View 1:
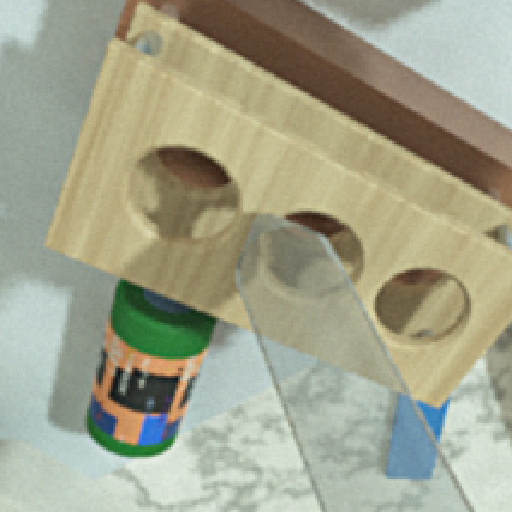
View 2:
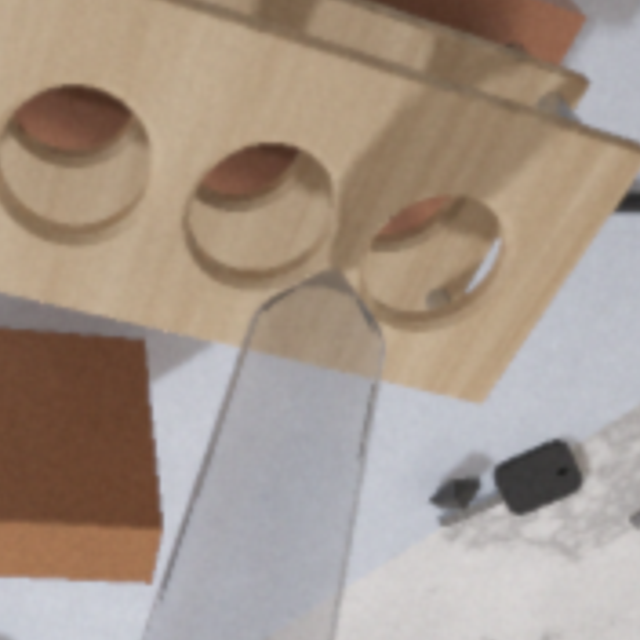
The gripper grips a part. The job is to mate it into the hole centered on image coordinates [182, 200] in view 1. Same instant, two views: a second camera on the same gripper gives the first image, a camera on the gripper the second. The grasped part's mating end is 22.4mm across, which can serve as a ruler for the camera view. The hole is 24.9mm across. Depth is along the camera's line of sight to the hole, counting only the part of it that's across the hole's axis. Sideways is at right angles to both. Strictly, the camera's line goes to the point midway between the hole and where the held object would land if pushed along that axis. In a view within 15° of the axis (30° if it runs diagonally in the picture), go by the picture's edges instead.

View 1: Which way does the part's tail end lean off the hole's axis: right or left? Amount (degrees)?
18 deg right

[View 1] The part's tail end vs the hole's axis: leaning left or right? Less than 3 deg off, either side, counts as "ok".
right

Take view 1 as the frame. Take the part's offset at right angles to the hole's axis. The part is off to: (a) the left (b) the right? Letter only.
b
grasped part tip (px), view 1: (265, 223)
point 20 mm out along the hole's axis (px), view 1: (167, 243)
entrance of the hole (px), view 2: (436, 265)
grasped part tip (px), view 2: (330, 282)
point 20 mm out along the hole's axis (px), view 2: (467, 331)
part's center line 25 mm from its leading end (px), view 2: (309, 366)
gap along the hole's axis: 4 mm
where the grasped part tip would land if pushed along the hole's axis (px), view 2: (326, 270)
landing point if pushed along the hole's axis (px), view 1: (266, 215)

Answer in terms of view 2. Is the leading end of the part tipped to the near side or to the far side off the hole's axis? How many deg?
9 deg to the far side
